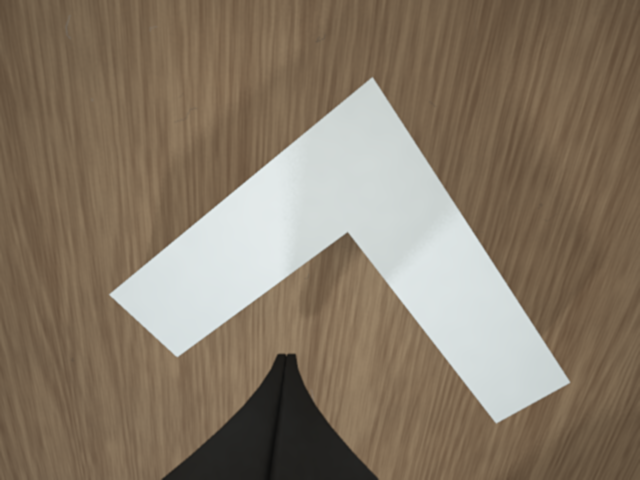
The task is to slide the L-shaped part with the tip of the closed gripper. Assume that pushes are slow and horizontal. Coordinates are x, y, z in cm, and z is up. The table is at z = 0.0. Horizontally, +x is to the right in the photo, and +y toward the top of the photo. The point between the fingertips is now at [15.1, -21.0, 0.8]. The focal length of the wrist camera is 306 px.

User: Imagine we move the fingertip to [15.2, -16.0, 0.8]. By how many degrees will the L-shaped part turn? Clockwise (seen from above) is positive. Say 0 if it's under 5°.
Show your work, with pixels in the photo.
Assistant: The push goes from [287, 361] to [281, 204].
In the photo, it goes mostly up.
The center of mass is at [361, 263].
The push's line passes left of the center of mass.
Pushing up, left of the center of mass, turns it clockwise.
Answer: 22

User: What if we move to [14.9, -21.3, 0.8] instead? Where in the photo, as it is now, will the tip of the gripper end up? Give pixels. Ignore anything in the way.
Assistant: [279, 371]
